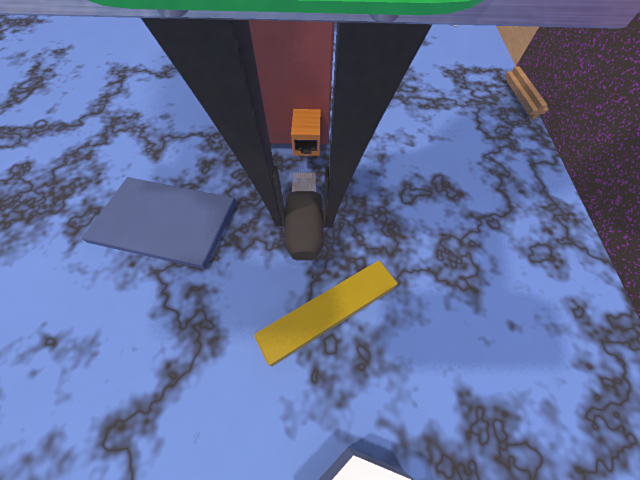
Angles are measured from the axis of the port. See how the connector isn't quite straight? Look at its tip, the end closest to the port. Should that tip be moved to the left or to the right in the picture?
Right

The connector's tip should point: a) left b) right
b

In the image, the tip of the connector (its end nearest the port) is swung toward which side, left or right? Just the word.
left
